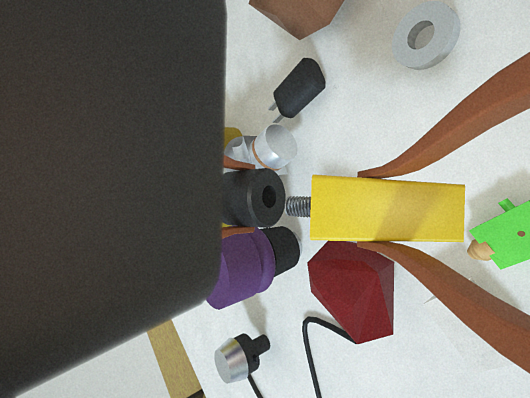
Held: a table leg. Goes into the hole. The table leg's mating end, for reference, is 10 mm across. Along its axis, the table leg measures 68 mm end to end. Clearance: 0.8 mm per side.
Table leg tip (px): [288, 206]
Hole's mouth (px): [269, 196]
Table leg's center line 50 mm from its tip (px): [404, 210]
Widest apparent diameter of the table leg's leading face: 20 px
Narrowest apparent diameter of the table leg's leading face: 8 px
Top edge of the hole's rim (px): [269, 185]
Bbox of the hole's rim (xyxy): [262, 185, 276, 207]
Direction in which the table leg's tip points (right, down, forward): [-0.87, -0.02, 0.50]
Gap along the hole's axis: 11.8 mm
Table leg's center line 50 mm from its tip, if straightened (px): [400, 207]
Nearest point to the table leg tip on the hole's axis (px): [288, 196]
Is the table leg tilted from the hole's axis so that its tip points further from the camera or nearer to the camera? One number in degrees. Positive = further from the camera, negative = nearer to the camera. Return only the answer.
-10
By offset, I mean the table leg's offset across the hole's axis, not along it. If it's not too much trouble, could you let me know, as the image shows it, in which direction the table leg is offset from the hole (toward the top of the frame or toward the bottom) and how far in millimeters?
Toward the bottom of the frame, 4.8 mm
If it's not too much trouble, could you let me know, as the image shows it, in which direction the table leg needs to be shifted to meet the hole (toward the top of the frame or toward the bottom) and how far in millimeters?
Toward the top of the frame, 4.8 mm
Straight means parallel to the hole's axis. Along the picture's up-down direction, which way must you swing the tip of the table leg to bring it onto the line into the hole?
Downward
